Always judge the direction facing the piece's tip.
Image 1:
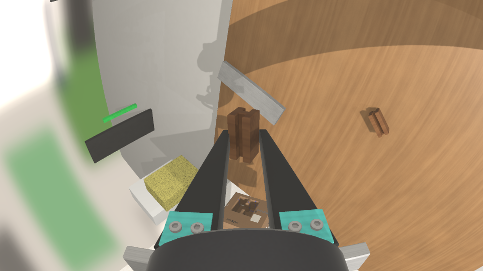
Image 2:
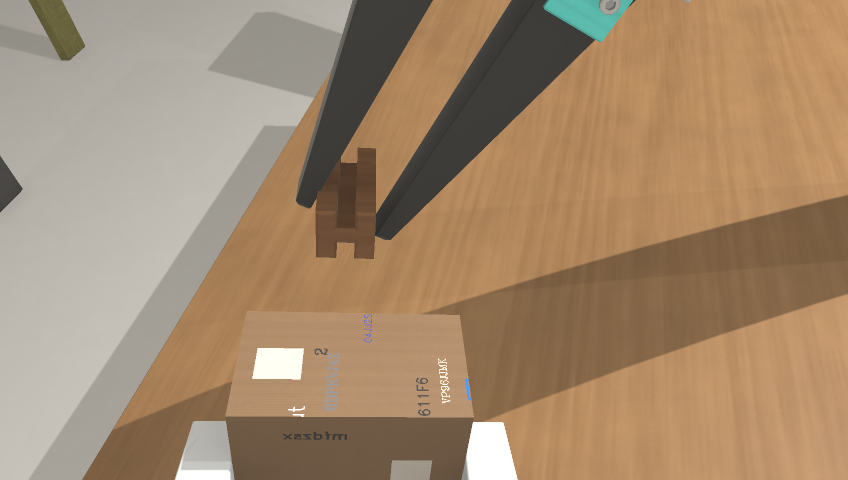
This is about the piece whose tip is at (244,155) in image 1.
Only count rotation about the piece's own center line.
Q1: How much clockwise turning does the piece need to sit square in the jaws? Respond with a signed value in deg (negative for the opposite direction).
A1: 25

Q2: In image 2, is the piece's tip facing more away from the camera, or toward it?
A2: Toward

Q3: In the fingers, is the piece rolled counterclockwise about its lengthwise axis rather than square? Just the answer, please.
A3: Yes
